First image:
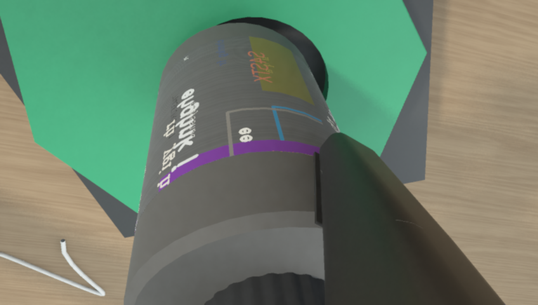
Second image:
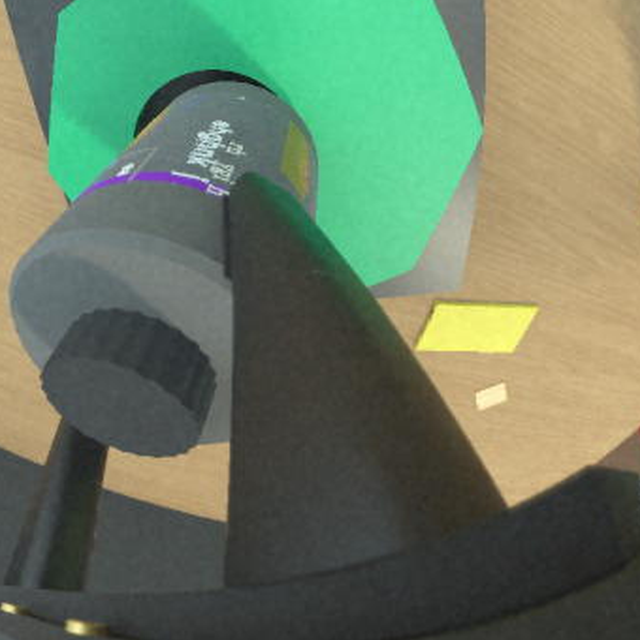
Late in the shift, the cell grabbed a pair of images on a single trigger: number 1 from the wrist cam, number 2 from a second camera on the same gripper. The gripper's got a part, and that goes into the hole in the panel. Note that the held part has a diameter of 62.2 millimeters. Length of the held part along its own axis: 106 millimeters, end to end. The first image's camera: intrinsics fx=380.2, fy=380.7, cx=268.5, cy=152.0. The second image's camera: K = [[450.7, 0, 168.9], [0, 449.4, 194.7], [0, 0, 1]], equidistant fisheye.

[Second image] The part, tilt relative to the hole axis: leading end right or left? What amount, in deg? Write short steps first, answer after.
Leading end at [232, 163]
50 mm back along its center line: [197, 241]
If it were straight, that would be at [214, 244]
The difference has a component of 16.6 px left
At about 3.74 px/mm, that's 16.6 / 3.74 = 4.4 mm
Its tail end leans asin(4.4 / 50) = 5° that way, so its leading end points right
Final answer: 5° right
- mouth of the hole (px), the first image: [253, 92]
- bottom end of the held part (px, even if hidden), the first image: [237, 95]
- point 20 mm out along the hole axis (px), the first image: [254, 118]
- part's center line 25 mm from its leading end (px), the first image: [242, 131]
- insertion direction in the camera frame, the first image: [-0.05, -0.63, 0.77]
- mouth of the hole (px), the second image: [215, 153]
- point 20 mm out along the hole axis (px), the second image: [208, 177]
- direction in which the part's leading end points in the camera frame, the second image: [0.30, -0.48, 0.82]
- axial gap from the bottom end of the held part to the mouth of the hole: 4.7 mm
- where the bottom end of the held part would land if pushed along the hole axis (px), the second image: [233, 158]
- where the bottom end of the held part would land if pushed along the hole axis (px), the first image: [237, 89]
